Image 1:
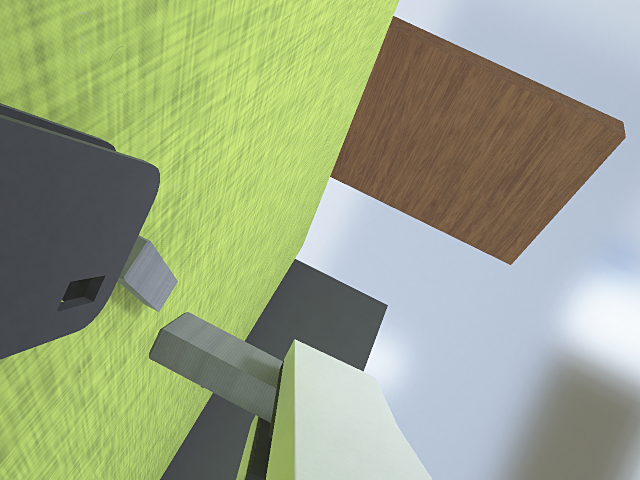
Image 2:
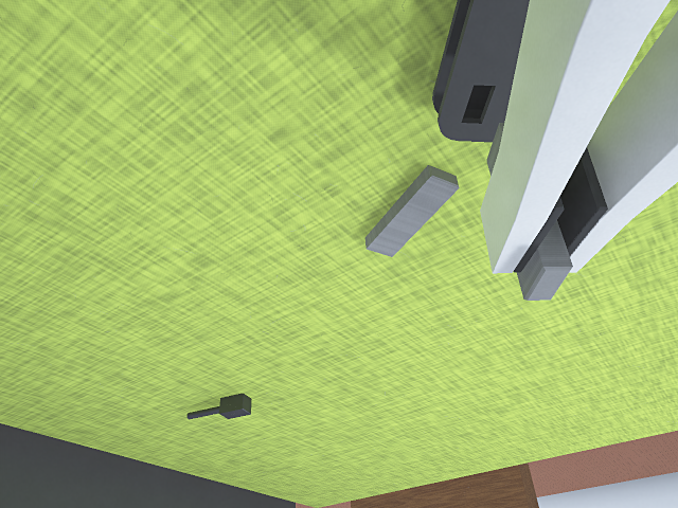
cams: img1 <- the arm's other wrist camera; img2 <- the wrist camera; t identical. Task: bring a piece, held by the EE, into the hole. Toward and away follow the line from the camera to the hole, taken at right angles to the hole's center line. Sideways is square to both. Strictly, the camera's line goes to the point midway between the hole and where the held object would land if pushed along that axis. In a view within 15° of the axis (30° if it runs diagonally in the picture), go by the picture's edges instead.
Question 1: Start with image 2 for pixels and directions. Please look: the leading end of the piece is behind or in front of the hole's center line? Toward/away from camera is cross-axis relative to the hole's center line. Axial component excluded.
In front

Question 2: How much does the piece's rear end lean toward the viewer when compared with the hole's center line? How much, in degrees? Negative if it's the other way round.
-1

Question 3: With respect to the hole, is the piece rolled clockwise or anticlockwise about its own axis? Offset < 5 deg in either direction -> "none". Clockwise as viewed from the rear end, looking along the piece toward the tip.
none

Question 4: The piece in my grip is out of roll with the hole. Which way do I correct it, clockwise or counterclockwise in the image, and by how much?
Clockwise, by 4°.
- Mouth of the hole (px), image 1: (82, 292)
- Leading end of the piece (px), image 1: (167, 332)
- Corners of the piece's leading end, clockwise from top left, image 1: (160, 329), (183, 313), (173, 334), (148, 353)
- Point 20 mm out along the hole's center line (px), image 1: (154, 330)
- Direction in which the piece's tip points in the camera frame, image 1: [-0.89, -0.46, 0.03]
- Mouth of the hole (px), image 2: (478, 104)
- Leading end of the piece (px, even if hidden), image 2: (503, 140)
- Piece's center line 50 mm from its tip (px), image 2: (542, 268)
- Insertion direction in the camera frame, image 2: [-0.03, -0.80, 0.60]
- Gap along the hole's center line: 23.9 mm
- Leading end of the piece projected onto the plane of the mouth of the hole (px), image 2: (487, 96)
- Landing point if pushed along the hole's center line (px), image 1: (77, 285)
